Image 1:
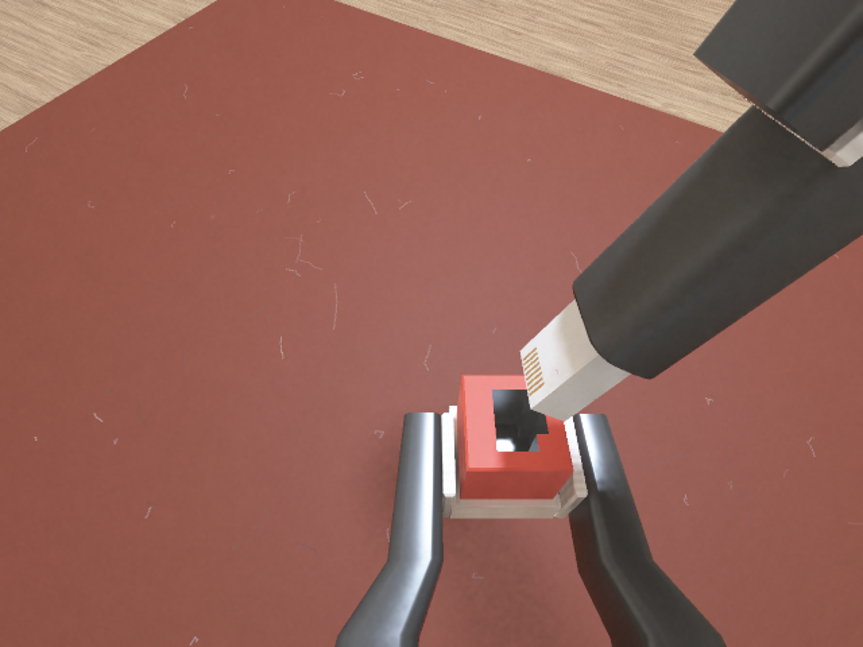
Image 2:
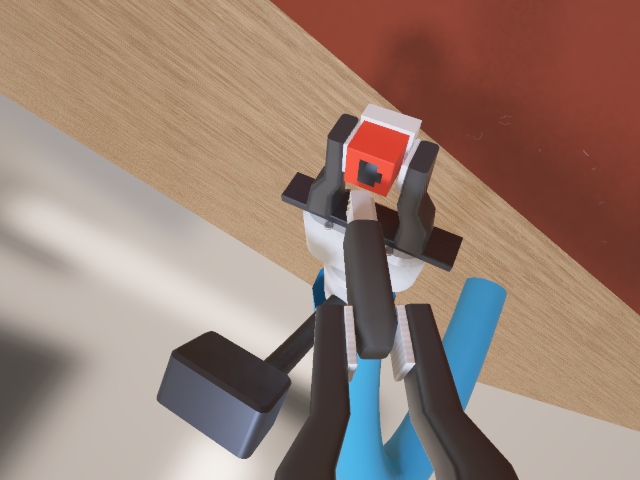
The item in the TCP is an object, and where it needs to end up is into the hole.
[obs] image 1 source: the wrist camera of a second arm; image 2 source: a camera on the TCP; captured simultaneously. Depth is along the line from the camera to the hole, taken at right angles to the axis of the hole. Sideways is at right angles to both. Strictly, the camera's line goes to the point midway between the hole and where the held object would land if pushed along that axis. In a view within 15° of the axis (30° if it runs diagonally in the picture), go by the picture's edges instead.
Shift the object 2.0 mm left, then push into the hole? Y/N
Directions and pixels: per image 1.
No. Tilt the object's back end 22 deg left and 20 deg toward the camera, pivoting on its tip. Twist it 2 deg counterclockwise, as seen from its back end. Then make that move, and guide it straight in.
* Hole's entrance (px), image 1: [514, 418]
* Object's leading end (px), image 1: [540, 385]
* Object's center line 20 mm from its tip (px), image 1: [636, 305]
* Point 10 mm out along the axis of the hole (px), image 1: [524, 391]
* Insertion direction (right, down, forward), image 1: [-0.02, 0.61, 0.79]
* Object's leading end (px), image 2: [357, 201]
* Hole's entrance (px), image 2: [367, 173]
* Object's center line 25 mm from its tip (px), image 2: [364, 259]
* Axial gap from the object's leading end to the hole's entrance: 13.1 mm
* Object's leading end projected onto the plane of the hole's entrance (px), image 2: [371, 176]
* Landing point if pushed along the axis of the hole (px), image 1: [525, 421]
